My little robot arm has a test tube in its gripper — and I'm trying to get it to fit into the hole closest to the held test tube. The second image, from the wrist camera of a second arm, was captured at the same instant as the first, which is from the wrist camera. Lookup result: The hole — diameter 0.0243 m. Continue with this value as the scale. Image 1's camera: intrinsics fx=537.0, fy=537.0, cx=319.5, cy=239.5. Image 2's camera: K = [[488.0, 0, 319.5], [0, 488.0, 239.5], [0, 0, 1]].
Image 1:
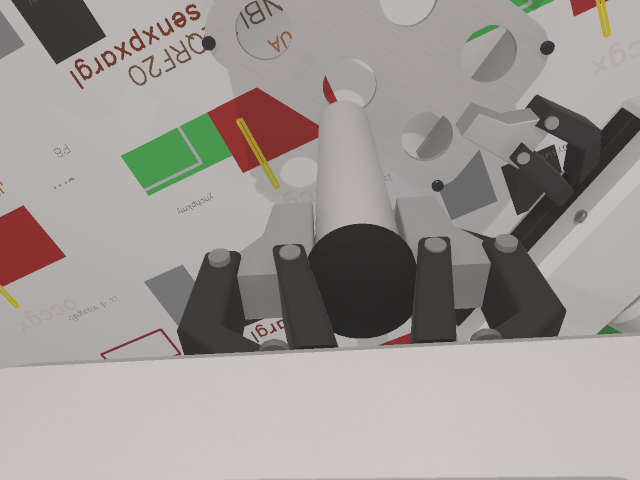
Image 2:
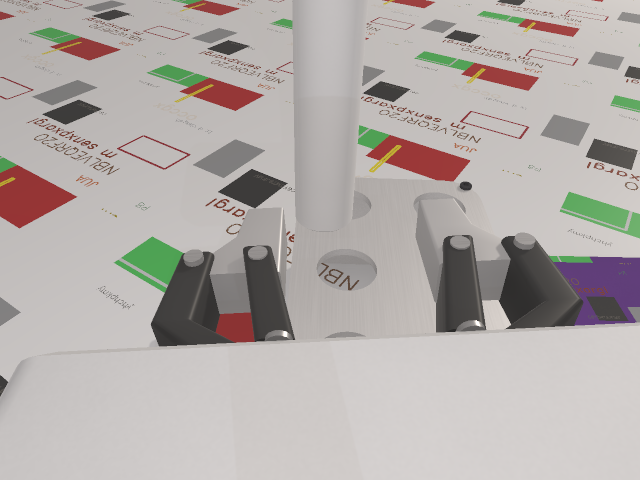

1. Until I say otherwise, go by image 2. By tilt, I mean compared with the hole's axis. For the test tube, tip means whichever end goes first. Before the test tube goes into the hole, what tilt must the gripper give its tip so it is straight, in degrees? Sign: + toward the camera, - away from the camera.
-1.8°
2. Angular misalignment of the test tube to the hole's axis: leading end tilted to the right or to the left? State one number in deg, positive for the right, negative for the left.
+0.2
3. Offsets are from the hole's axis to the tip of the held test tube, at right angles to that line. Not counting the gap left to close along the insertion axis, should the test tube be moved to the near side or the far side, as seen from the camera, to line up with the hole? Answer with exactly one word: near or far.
far
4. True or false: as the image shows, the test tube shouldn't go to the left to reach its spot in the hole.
True
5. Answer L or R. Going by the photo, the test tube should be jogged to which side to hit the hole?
R
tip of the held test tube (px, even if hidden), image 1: [343, 124]
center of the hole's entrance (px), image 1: [349, 86]
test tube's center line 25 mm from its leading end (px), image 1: [346, 143]
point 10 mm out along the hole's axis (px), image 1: [351, 92]
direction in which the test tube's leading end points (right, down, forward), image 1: [0.01, -0.47, 0.88]
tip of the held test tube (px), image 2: [323, 216]
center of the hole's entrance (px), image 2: [346, 268]
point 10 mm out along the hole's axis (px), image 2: [348, 250]
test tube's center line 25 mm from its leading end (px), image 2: [325, 155]
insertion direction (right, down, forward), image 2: [-0.02, 0.76, 0.65]
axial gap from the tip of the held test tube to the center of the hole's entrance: 27.2 mm
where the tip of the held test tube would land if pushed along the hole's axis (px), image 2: [321, 270]
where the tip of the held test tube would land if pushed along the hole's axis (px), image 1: [340, 107]
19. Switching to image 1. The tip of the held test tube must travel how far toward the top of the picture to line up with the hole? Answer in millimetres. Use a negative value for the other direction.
+9.2
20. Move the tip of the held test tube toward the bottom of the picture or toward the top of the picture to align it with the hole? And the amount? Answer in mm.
up, 9.2 mm
